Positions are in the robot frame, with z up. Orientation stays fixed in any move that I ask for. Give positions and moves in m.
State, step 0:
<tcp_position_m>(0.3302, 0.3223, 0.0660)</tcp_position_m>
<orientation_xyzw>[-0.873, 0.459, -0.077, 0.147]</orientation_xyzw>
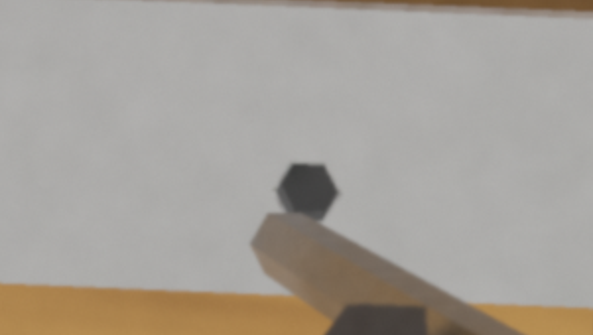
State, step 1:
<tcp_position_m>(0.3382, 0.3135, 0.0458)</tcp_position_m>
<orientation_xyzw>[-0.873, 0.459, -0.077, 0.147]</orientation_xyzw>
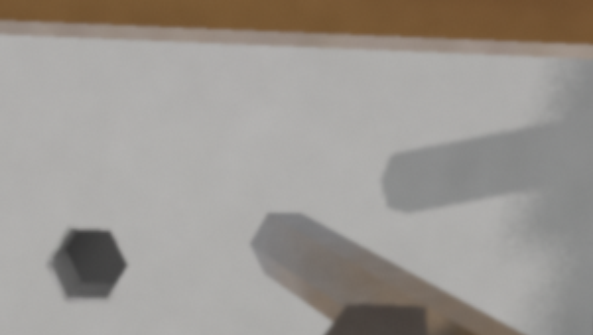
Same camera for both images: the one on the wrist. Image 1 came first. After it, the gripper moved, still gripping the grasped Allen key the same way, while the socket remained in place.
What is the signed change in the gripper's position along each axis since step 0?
(0.0080, -0.0088, -0.0202)
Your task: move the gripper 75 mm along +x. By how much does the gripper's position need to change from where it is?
(0.0750, 0.0000, 0.0000)
